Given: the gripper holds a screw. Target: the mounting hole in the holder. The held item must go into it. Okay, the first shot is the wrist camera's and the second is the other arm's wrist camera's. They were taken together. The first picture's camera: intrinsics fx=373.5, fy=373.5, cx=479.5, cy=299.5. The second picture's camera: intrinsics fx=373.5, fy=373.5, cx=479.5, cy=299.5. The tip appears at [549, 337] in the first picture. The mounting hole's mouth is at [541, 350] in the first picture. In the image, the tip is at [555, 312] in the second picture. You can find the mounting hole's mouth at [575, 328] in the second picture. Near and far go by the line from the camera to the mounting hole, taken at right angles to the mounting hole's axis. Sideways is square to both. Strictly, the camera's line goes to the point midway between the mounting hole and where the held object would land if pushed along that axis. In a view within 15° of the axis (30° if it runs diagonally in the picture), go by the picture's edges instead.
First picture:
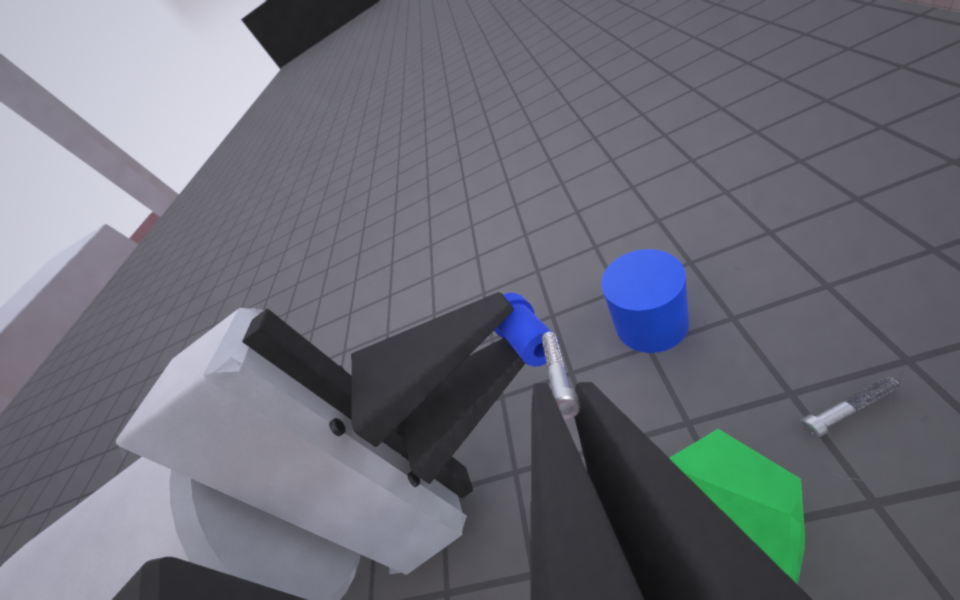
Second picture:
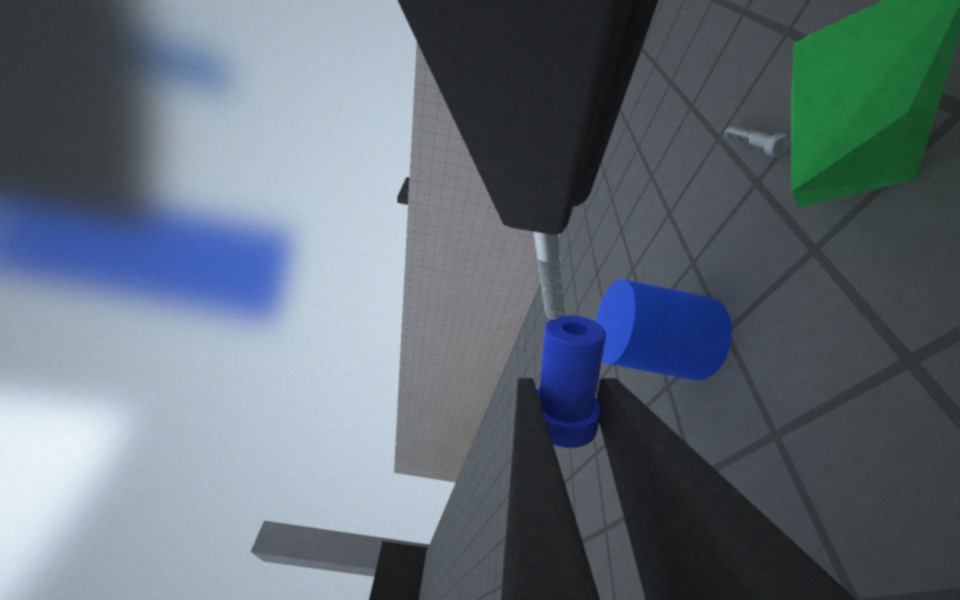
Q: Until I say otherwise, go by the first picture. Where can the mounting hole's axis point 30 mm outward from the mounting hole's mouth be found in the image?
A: [607, 424]

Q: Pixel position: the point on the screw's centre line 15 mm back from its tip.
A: [556, 370]

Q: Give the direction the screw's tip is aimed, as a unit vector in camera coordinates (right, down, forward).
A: [0.05, -0.43, 0.90]

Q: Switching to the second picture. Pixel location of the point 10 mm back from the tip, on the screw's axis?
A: [550, 274]

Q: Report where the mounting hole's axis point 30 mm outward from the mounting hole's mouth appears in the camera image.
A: [595, 163]

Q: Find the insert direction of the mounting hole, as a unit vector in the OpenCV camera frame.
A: [0.00, 0.90, 0.43]

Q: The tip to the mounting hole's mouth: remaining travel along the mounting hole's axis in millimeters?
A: 2 mm

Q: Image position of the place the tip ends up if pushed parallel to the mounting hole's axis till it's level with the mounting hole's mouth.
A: [554, 319]

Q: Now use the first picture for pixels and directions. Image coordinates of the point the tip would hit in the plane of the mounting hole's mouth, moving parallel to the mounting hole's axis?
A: [546, 335]

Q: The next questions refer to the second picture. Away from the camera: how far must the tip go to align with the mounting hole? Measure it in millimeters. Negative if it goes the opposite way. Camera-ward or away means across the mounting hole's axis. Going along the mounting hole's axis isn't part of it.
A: -3

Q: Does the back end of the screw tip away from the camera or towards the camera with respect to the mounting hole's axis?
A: towards

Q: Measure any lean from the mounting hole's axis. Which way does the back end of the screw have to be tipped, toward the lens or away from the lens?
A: Away from the lens

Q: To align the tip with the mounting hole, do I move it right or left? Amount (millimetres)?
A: 4 mm right

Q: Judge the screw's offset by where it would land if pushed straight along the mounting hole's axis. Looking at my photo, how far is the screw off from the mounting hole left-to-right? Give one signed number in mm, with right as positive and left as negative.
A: -4 mm

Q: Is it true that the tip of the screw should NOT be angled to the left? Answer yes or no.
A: no

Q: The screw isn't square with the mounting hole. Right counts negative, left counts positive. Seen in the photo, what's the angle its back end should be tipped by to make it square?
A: -8°

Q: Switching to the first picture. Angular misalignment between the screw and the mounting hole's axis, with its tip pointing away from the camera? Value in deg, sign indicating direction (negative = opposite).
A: 15

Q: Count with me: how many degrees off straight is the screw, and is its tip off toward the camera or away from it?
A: 15 degrees, away from the camera.

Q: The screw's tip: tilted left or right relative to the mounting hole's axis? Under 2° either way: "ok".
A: right
